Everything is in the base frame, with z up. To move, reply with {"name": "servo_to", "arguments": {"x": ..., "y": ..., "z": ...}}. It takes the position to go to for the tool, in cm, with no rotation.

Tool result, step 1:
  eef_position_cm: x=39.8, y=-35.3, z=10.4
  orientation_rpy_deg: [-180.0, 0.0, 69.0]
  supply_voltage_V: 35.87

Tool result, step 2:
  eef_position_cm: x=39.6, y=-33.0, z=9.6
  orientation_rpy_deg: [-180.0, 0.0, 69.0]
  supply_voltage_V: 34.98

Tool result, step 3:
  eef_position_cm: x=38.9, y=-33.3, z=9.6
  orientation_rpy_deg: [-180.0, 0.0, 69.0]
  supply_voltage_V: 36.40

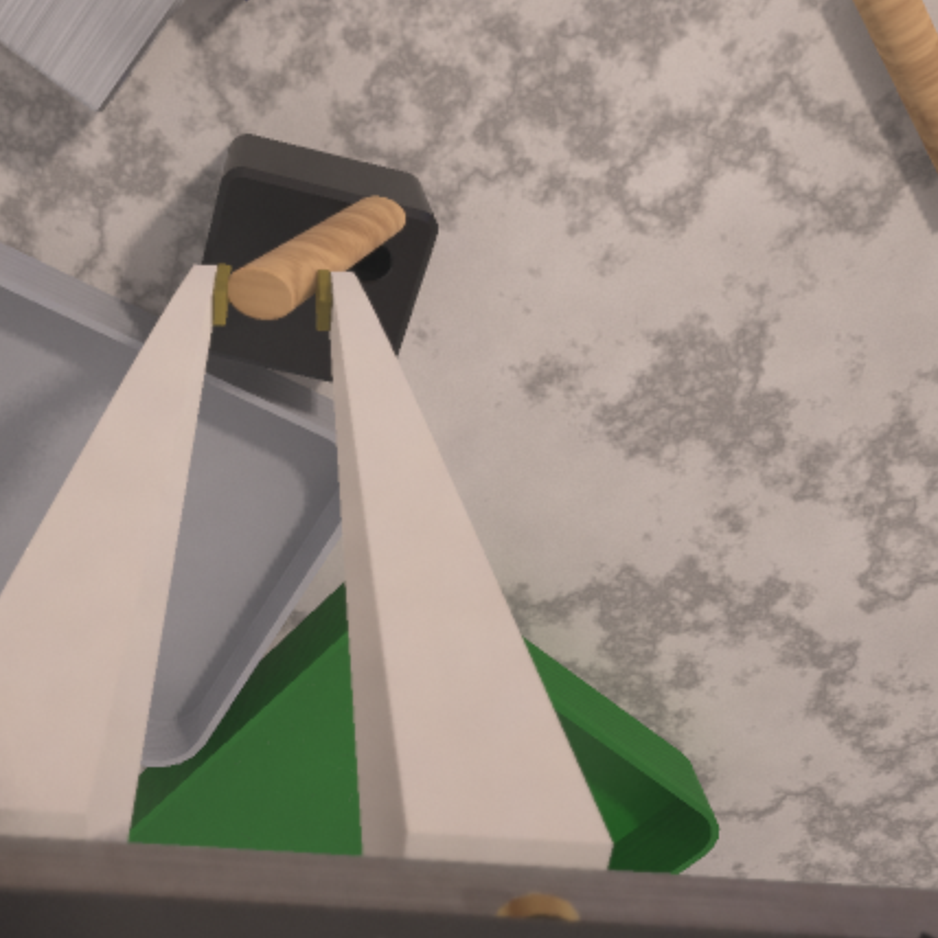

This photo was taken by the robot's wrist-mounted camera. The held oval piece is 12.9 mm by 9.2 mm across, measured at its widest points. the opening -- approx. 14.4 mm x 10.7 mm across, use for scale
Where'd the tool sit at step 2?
x=39.6, y=-33.0, z=9.6

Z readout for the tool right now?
9.6 cm

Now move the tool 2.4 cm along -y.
{"name": "servo_to", "arguments": {"x": 38.9, "y": -35.7, "z": 9.6}}

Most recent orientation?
[-180.0, 0.0, 69.0]
